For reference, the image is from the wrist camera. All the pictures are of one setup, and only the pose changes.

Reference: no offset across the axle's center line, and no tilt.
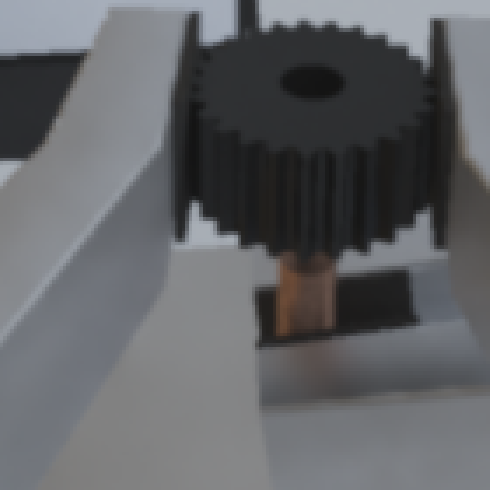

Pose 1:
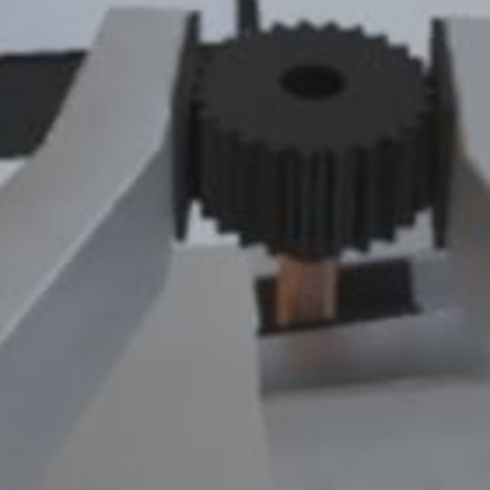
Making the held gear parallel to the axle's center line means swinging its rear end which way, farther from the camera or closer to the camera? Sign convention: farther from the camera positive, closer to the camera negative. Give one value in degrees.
0
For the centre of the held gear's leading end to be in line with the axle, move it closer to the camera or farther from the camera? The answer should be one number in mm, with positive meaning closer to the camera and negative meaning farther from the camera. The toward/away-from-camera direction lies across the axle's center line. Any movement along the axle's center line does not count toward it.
0
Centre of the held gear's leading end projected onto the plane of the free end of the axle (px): [308, 244]

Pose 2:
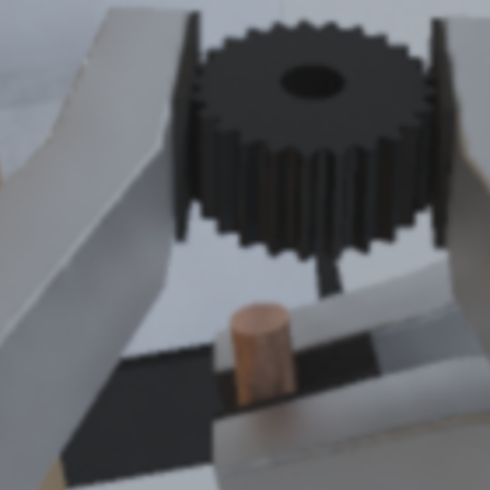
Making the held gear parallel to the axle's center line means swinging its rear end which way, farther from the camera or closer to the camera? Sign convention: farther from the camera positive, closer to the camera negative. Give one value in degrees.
12
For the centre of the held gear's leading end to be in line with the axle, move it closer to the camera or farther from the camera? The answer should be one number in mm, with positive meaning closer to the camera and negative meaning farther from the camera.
0
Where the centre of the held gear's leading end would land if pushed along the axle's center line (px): [324, 306]

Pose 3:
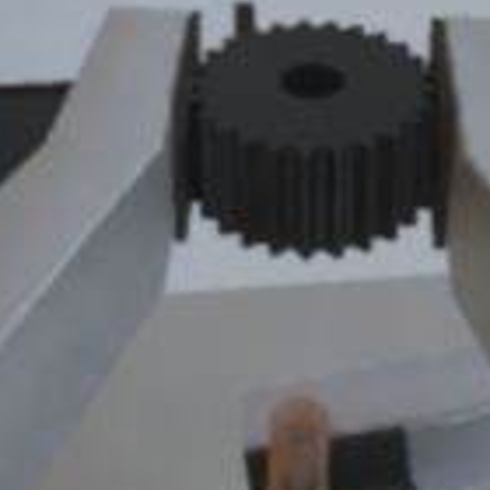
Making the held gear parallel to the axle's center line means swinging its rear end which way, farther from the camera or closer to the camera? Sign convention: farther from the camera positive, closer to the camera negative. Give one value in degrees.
0
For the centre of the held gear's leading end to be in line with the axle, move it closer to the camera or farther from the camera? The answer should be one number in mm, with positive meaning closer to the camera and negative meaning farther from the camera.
11
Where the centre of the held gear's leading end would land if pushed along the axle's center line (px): [307, 349]

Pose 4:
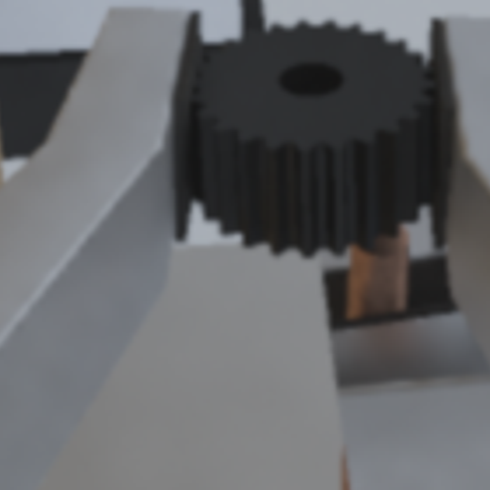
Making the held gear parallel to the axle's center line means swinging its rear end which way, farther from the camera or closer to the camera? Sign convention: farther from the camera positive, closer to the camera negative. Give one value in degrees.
-1
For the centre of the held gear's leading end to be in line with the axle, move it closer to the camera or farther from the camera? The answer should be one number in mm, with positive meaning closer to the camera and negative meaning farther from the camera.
0
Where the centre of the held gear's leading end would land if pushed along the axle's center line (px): [312, 233]

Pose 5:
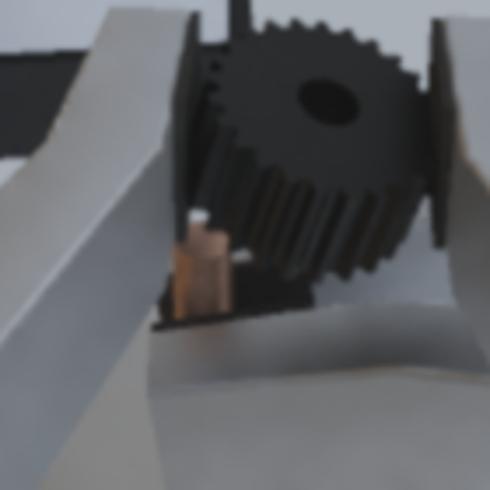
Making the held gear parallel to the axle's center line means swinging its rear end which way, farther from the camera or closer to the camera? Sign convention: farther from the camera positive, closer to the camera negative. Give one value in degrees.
10
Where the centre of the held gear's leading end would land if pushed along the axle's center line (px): [295, 240]

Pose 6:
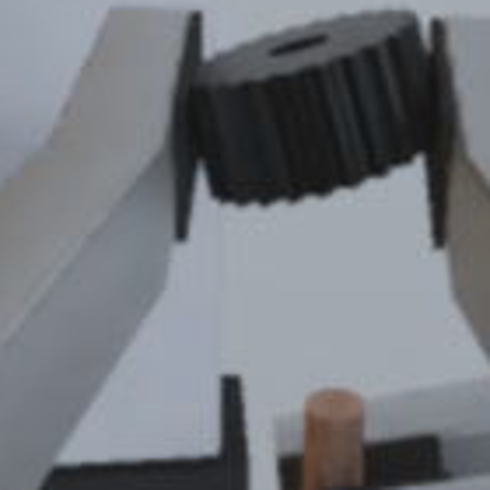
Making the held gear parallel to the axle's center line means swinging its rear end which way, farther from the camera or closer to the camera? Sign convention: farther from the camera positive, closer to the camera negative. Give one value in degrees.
-3
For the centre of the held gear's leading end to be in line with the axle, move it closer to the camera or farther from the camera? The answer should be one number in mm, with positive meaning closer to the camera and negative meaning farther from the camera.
1
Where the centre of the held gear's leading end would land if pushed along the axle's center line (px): [321, 399]
